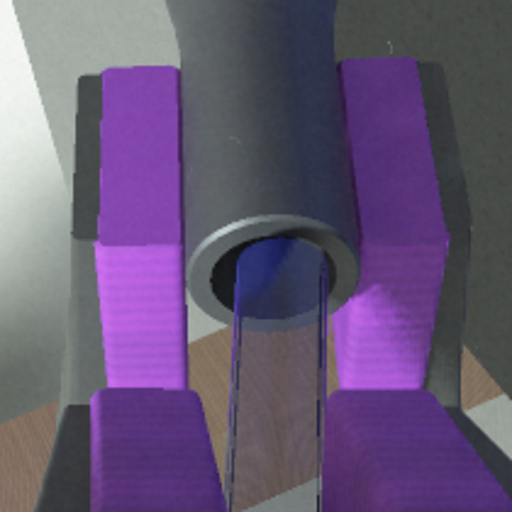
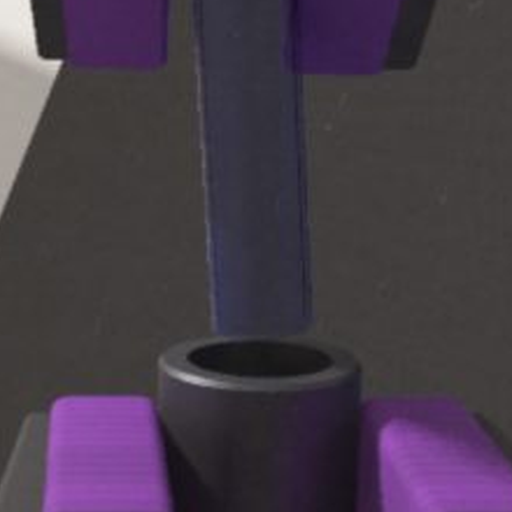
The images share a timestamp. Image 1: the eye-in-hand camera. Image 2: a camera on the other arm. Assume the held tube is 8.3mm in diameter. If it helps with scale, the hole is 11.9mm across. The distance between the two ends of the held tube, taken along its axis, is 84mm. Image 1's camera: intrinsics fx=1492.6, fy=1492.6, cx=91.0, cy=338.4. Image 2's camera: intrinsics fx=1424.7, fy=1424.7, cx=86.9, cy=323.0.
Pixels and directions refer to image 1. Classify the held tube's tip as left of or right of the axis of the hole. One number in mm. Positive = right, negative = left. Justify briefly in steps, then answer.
Tip at (282, 268), hole at (273, 278)
Gap along the axis ≈ 1.9 mm
Pushed straight in, it lands at (281, 253)
Its miss has a component of 9.6 px right
Scale that way ≈ 10.83 px/mm
Offset = 9.6 / 10.83 = 0.9 mm
Answer: 0.9
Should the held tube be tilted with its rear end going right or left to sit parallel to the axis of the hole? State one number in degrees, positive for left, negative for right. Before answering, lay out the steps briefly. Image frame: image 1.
Tip at (282, 268)
20 mm back along its center line: (276, 451)
If it were straight, that would be at (296, 446)
The difference has a component of 20.7 px left
At about 12.13 px/mm, that's 20.7 / 12.13 = 1.7 mm
Its rear end leans asin(1.7 / 20) = 5° that way, so its tip points right
Answer: -5
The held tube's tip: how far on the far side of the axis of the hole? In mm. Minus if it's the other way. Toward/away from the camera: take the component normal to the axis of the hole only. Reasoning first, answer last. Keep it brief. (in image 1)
Image 1: tip at (282, 268), hole at (273, 278)
Image 2: tip at (262, 325), hole at (259, 358)
Let g be the gap along the axis, d the offset away from image 1's camera, and s the offset to the right in image 1
s ≈ 0.9 mm
In image 1 it looks -0.9 mm out along the axis: 0.75 g + 0.67 d = -0.9
In image 2 it looks 2.7 mm out along the axis: 0.97 g - 0.25 d + 0.05 s = 2.7
Solving: g = 1.9 mm, d = -3.4 mm
Answer: -3.4
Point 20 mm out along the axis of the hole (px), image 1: (286, 452)
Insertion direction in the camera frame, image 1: [0.02, -0.77, 0.64]
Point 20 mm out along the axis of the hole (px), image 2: (266, 110)
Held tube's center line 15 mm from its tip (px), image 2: (253, 147)
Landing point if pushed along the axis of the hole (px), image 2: (261, 347)
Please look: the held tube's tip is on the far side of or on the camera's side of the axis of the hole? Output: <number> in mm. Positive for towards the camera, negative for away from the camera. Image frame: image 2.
-3.6
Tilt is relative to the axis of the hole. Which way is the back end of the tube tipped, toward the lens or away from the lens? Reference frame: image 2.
Toward the lens
